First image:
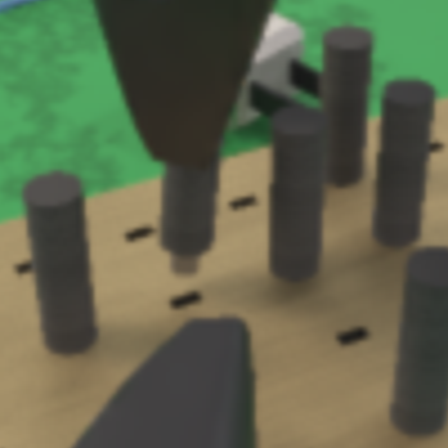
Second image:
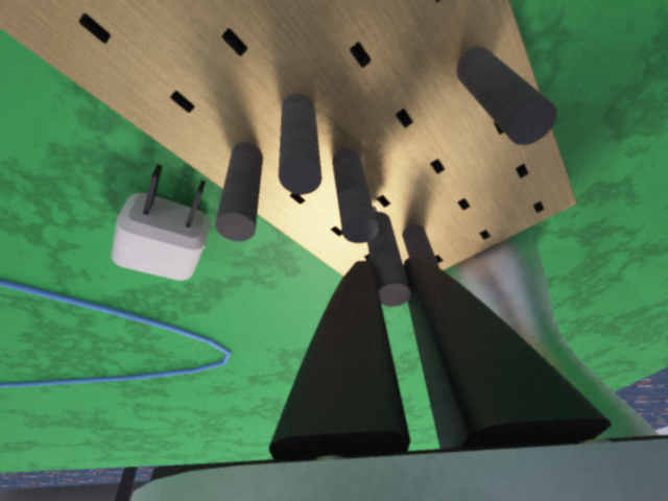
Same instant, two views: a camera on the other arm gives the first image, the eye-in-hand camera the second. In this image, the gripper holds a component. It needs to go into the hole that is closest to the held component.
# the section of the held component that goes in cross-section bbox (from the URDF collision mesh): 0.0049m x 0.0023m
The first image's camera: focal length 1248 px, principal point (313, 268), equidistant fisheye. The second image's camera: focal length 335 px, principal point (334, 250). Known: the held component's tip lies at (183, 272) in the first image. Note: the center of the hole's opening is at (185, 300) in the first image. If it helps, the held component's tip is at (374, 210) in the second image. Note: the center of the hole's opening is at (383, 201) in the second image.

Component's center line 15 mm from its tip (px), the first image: (189, 201)
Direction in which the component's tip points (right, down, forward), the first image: [-0.12, 0.78, 0.62]
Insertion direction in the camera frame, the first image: [-0.04, 0.77, 0.64]
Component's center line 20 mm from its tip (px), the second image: (383, 250)
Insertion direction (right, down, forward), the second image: [-0.08, -0.73, 0.68]
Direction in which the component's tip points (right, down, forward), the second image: [-0.04, -0.68, 0.73]
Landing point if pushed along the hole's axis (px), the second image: (372, 204)
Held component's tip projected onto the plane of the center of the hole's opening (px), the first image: (184, 285)

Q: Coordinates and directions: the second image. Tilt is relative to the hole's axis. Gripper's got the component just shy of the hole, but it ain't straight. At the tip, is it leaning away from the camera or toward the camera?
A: Away

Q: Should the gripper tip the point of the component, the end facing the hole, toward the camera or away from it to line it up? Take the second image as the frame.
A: Toward the camera

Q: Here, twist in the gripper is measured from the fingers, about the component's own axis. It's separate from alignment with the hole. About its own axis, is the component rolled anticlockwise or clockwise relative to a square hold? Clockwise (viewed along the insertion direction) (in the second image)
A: Anticlockwise

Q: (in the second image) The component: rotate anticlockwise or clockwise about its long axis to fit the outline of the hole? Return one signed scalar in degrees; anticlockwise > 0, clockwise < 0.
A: 12

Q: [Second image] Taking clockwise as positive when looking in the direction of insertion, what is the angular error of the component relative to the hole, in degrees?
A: 12°
